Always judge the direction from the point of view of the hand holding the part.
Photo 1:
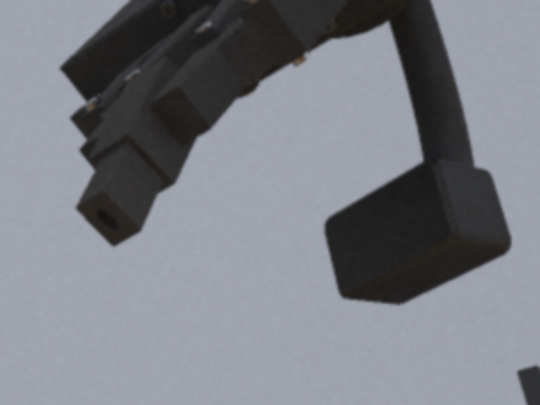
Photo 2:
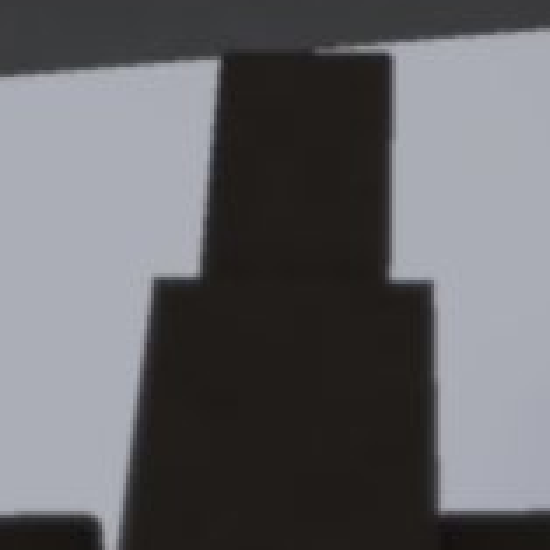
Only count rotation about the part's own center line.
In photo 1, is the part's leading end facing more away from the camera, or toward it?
Toward
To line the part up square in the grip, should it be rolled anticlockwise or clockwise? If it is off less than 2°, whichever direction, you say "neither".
neither
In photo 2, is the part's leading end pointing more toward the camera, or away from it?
Away
